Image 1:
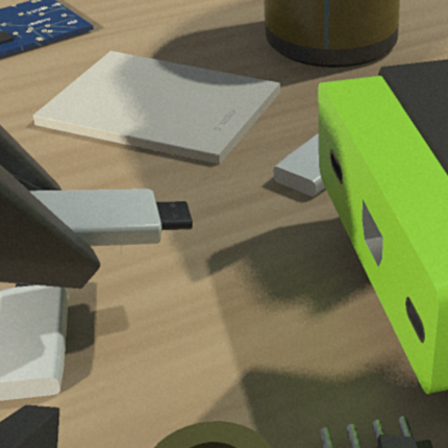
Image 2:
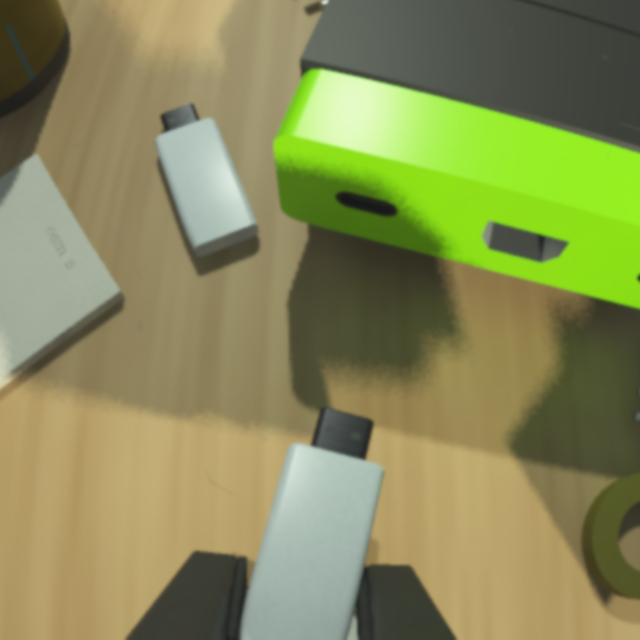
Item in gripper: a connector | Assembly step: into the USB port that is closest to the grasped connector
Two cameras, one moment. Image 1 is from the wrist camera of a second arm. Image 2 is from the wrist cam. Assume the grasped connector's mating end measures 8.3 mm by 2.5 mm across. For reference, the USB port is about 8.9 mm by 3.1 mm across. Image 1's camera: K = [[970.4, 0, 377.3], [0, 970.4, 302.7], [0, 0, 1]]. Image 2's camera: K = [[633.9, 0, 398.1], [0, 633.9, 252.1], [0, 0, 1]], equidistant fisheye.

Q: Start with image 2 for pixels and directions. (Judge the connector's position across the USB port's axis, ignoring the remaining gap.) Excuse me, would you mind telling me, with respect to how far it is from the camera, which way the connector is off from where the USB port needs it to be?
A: Too far from the camera

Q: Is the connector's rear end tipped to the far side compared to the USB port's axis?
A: no

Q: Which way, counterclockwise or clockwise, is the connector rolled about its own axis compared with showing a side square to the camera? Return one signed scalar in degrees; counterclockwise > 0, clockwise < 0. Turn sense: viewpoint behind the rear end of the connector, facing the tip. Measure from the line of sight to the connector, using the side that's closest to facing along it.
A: -2

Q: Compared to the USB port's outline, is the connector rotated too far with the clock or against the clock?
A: with
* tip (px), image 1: (189, 215)
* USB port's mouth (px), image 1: (336, 166)
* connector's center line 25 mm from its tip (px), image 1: (66, 218)
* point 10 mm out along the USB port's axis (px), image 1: (292, 172)
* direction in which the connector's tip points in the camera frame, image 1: [0.93, -0.06, 0.36]
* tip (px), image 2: (347, 415)
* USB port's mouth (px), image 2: (366, 204)
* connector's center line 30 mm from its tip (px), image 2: (298, 612)
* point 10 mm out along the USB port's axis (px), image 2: (350, 256)
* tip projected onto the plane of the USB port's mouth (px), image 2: (399, 221)
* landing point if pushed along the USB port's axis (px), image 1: (343, 192)

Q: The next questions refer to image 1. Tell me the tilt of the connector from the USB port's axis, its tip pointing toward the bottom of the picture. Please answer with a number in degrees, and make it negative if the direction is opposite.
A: 7

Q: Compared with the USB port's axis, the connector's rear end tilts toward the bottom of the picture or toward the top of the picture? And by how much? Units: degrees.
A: up, 7 degrees
